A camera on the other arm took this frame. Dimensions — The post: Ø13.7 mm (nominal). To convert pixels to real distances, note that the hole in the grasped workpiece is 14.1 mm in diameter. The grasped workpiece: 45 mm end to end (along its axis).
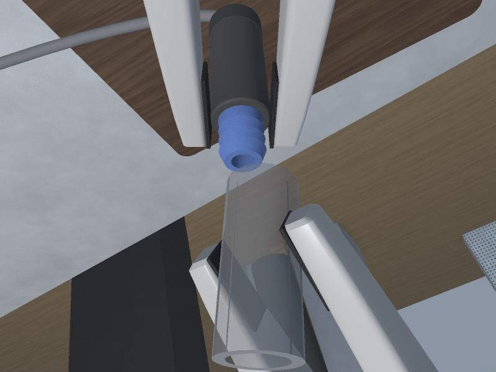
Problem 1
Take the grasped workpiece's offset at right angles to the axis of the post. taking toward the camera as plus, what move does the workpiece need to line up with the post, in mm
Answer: +2.1 mm
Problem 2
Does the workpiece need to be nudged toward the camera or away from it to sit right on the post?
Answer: Toward it
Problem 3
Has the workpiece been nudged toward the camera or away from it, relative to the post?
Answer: Away from it
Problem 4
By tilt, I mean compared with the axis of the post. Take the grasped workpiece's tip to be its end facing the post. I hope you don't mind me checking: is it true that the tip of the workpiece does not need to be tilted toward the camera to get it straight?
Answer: No
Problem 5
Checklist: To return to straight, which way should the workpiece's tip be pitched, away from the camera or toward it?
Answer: The tip should be pitched 3° toward the camera.
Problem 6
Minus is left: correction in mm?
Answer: -4.8 mm
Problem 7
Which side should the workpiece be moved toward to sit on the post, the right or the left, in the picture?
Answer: left
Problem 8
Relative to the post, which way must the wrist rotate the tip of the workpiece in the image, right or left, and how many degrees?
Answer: Left, 5 degrees
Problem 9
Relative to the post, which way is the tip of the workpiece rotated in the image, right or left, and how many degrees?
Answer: Right, 5 degrees
